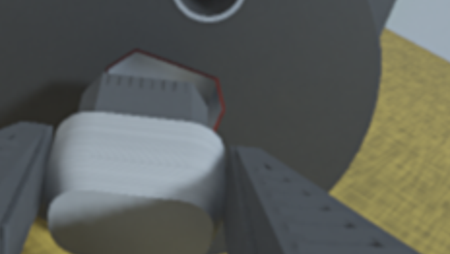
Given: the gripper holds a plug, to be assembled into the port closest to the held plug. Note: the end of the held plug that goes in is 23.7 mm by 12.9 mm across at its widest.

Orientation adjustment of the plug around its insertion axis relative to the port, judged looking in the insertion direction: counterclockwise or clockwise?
clockwise

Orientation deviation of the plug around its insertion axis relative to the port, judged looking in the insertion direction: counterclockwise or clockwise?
counterclockwise

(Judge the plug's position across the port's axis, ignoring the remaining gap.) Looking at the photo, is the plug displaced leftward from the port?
Yes

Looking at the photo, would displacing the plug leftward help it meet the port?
No

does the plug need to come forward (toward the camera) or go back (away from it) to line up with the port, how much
back, 1 mm

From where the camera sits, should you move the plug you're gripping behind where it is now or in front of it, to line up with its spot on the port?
Behind

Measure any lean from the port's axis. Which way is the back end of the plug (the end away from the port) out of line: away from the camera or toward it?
Away from the camera
